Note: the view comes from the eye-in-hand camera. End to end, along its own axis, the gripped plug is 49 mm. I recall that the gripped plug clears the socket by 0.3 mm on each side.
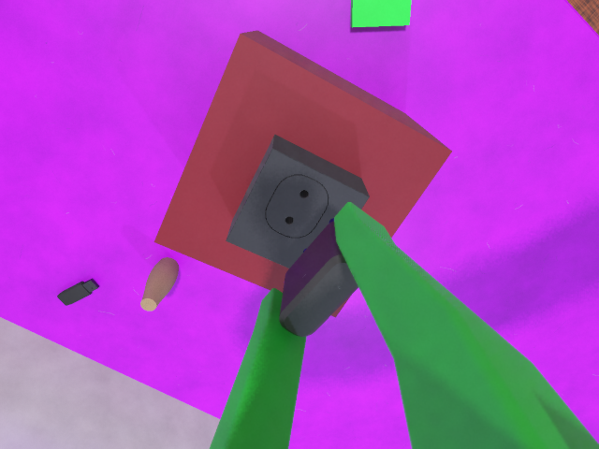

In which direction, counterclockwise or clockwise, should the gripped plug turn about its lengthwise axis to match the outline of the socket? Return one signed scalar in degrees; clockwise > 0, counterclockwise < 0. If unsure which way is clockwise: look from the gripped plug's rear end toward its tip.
-9

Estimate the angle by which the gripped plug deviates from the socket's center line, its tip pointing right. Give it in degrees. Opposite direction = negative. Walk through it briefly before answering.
Tip at (320, 237)
30 mm back along its center line: (321, 272)
If it were straight, that would be at (325, 274)
The difference has a component of 4.1 px left
At about 2.61 px/mm, that's 4.1 / 2.61 = 1.6 mm
Its rear end leans asin(1.6 / 30) = 3° that way, so its tip points right
So: 3

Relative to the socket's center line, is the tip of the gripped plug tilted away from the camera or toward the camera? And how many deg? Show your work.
Tip at (320, 237)
30 mm back along its center line: (321, 272)
If it were straight, that would be at (325, 274)
The difference has a component of 2.0 px toward the camera
At about 2.19 px/mm, that's 2.0 / 2.19 = 0.9 mm
Its rear end leans asin(0.9 / 30) = 2° that way, so its tip points away from the camera
So: 2° away

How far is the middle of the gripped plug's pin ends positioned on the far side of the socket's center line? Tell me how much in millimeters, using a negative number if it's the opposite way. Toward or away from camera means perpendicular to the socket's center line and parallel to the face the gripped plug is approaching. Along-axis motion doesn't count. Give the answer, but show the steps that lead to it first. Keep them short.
Tip at (320, 237), socket at (296, 207)
Gap along the axis ≈ 56.9 mm
Pushed straight in, it lands at (314, 190)
Its miss has a component of 15.7 px toward the camera
Scale that way ≈ 1.59 px/mm
Offset = 15.7 / 1.59 = 9.9 mm
So: -9.9

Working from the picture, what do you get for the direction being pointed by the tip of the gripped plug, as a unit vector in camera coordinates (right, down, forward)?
[0.04, -0.42, 0.91]

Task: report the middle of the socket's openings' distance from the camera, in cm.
23.8 cm

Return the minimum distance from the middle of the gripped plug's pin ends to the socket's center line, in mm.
15.0
